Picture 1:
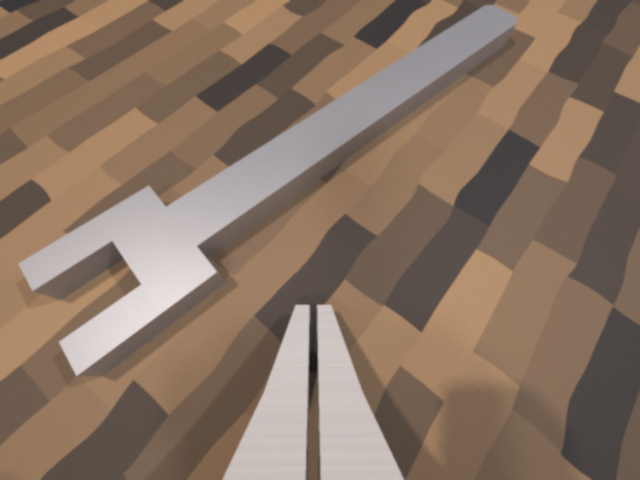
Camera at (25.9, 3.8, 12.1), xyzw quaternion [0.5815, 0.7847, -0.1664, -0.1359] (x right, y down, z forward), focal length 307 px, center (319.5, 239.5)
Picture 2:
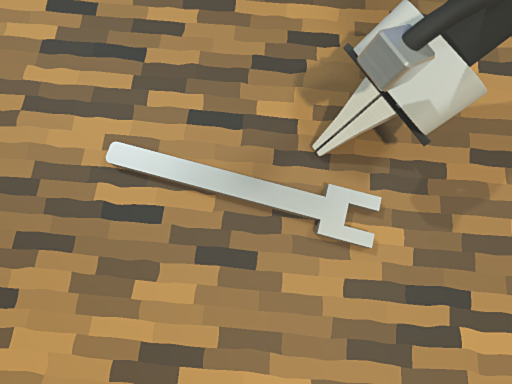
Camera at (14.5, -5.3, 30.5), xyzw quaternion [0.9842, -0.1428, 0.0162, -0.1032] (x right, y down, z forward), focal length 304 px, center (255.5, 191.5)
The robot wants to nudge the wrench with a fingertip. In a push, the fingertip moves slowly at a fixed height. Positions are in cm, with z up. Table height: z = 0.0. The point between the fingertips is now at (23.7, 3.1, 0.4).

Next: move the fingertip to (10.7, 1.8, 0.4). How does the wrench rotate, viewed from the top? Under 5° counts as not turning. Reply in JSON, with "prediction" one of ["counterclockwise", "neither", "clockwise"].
{"prediction": "counterclockwise"}

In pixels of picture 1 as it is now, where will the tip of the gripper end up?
(359, 80)

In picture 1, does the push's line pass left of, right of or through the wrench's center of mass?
Right of it
